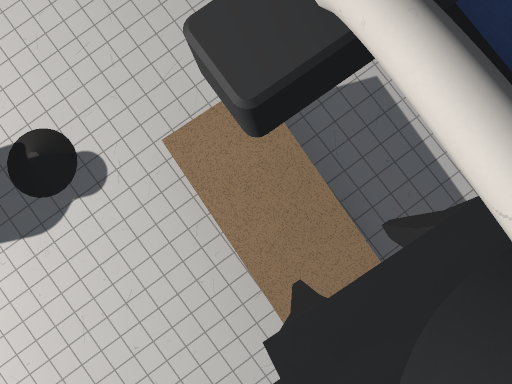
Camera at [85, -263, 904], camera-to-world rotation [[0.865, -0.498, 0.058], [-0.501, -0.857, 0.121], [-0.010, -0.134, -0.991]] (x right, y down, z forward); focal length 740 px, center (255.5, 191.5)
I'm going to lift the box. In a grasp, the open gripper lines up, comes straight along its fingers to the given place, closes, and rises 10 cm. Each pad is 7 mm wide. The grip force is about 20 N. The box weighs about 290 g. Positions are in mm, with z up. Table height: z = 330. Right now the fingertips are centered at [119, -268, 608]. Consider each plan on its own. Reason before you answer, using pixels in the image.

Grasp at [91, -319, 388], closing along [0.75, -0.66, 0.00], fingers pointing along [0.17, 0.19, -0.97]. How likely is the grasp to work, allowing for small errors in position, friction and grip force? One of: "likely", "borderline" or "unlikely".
Open fingertips: [284, 352] and [340, 364]
Their height above the table: 58 mm
Way in: clear.
The fingers overlap it by 27 mm from their tips.
They meet a corner or a slope.
That's too steep for friction to hold.
Answer: unlikely

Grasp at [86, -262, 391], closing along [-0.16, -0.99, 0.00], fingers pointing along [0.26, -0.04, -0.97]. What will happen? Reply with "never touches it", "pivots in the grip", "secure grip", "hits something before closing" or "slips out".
Open fingertips: [253, 262] and [274, 315]
Their height above the table: 61 mm
Way in: a finger hits the box at [241, 260].
Answer: hits something before closing
